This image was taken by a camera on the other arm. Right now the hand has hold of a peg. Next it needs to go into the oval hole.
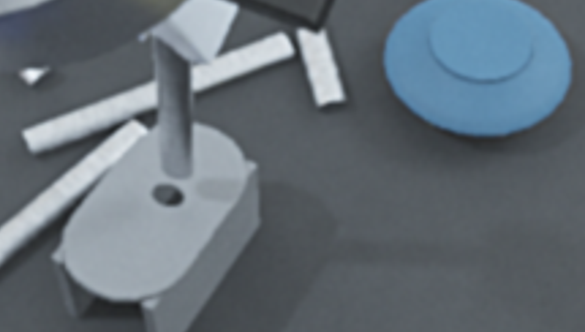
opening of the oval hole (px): (168, 195)
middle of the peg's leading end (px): (177, 167)
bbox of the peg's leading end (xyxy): [160, 155, 193, 180]
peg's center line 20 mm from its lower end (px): (175, 124)
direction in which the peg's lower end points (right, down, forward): [-0.08, 0.50, 0.86]
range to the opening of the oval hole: 32.4 cm
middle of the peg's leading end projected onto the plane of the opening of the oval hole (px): (180, 190)
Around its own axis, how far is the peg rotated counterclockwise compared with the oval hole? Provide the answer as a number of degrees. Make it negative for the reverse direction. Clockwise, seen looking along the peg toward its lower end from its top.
4
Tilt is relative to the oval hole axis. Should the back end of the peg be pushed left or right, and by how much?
Left, 3°
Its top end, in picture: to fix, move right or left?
left
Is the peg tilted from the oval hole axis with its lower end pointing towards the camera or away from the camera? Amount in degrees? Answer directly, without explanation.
5° away
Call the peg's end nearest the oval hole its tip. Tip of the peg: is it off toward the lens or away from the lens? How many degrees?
Away from the lens, 5°
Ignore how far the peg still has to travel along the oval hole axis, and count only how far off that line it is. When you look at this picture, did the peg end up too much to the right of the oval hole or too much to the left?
right
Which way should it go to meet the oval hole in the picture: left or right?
Left
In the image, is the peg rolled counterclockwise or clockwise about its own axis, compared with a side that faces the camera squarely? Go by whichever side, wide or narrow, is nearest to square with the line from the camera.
clockwise
